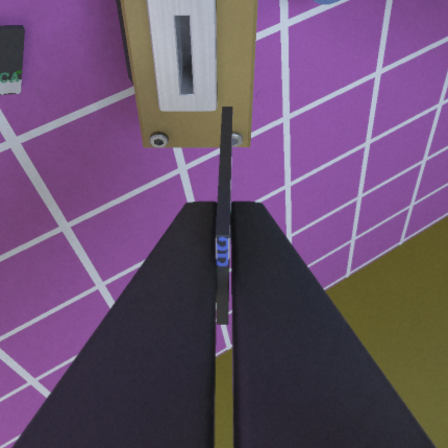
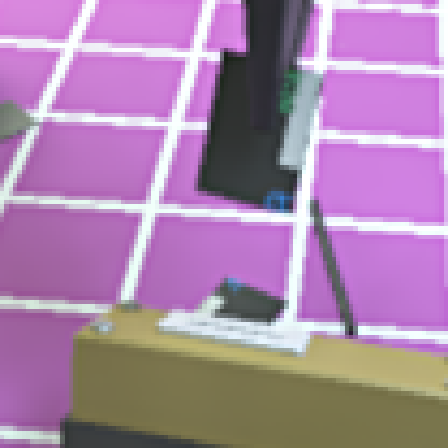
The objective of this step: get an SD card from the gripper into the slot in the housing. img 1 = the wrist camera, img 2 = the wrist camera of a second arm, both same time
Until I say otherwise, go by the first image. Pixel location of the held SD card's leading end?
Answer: (227, 151)
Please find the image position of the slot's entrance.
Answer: (184, 58)
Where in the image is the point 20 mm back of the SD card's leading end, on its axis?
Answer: (224, 226)
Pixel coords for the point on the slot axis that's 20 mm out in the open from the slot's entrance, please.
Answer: (180, 111)
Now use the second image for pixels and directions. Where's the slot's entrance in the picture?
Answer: (235, 328)
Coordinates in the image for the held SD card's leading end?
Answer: (243, 203)
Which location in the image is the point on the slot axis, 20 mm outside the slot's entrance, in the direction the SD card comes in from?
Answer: (243, 251)
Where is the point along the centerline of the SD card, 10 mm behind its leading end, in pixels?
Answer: (252, 160)
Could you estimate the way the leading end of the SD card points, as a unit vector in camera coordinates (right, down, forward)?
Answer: [-0.22, 0.90, 0.36]
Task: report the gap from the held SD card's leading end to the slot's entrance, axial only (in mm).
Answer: 33.2
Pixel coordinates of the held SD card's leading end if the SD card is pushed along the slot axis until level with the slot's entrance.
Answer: (230, 339)
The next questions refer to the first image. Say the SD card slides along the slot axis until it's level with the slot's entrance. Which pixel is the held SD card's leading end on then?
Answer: (225, 55)
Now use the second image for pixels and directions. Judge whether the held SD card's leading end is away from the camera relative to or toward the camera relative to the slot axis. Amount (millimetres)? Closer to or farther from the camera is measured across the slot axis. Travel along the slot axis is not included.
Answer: 10.5 mm toward
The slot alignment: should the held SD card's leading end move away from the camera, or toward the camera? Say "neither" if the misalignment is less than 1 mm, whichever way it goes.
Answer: away
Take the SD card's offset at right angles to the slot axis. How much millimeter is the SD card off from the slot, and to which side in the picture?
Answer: 1.1 mm to the left
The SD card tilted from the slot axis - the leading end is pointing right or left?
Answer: left
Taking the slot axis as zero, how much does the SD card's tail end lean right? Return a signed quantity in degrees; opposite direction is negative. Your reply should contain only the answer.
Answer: 6.3
